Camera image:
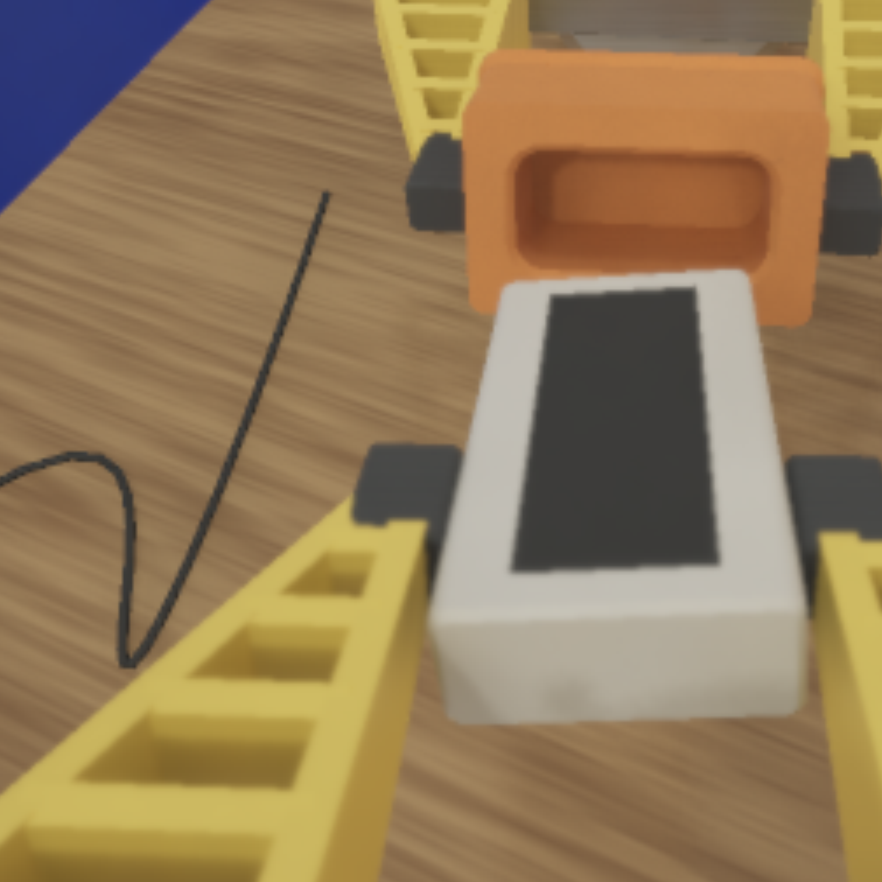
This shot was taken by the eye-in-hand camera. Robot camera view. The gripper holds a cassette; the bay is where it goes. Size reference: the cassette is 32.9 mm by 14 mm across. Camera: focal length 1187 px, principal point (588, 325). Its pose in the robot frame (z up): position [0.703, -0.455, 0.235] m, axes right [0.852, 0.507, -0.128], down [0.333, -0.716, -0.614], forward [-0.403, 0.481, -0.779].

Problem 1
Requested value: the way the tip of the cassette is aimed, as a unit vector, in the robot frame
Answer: [-0.48, 0.79, -0.39]
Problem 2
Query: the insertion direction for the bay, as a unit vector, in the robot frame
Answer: [-0.44, 0.79, -0.43]
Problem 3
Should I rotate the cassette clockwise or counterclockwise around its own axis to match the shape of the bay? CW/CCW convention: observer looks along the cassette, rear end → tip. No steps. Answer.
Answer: clockwise
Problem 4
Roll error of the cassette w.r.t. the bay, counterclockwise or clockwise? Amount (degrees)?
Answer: counterclockwise, 5 deg
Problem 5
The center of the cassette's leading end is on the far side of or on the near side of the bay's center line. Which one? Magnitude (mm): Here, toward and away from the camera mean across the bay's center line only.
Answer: far side, 6 mm
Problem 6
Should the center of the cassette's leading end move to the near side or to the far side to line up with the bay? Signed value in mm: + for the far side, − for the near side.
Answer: -6
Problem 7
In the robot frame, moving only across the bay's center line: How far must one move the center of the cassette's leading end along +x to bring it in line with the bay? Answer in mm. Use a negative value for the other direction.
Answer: 0
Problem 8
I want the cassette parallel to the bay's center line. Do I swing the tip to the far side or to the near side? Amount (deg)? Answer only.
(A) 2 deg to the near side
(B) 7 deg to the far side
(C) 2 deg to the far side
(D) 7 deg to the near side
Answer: C
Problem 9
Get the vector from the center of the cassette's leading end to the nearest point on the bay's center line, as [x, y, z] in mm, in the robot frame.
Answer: [0.1, 3.0, 5.4]
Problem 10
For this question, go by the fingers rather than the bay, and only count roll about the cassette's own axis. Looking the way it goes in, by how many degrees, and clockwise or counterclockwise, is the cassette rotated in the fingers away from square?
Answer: It's rotated 5° counterclockwise away from square.
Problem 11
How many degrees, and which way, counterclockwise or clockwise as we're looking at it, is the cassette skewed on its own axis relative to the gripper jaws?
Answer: 5 degrees counterclockwise
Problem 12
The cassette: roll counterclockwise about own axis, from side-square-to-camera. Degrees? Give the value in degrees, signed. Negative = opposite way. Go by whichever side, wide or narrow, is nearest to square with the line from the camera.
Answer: +5
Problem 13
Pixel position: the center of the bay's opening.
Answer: (641, 218)
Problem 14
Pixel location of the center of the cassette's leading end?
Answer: (627, 319)
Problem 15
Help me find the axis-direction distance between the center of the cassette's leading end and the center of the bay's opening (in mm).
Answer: 22 mm
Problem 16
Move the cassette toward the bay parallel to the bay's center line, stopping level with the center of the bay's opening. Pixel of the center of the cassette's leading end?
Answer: (634, 255)
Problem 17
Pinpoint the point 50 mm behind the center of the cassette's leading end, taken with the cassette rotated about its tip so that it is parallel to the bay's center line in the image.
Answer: (601, 548)
